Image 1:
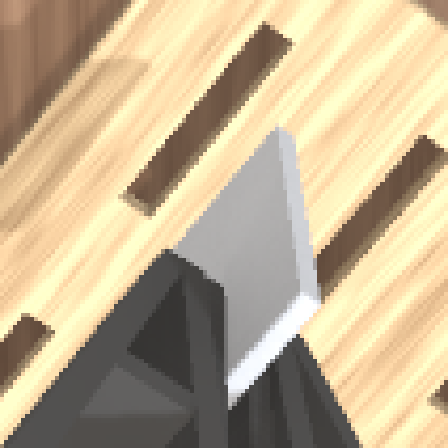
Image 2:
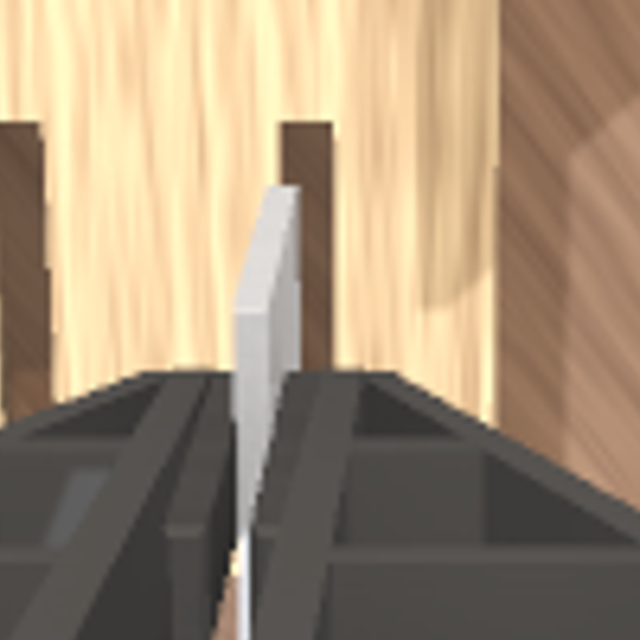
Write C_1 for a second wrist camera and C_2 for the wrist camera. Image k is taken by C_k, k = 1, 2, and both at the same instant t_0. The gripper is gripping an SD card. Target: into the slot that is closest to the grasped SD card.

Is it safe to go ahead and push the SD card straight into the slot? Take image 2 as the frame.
Yes. It's lined up and straight, so guide it straight in.
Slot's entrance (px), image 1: [205, 122]
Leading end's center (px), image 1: [210, 218]
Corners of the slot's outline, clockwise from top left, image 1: [263, 21], [295, 43], [149, 219], [118, 198]
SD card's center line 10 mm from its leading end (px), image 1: [212, 268]
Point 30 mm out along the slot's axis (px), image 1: [213, 256]
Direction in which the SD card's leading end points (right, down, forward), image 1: [-0.03, -0.34, 0.94]
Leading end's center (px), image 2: [285, 351]
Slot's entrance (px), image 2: [308, 287]
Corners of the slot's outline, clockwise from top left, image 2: [277, 121], [334, 121], [338, 448], [283, 448]
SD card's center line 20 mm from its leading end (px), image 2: [267, 440]
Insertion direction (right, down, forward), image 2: [0.00, -0.32, 0.95]
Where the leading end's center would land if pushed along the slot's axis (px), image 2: [300, 276]
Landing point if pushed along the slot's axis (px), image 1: [204, 131]
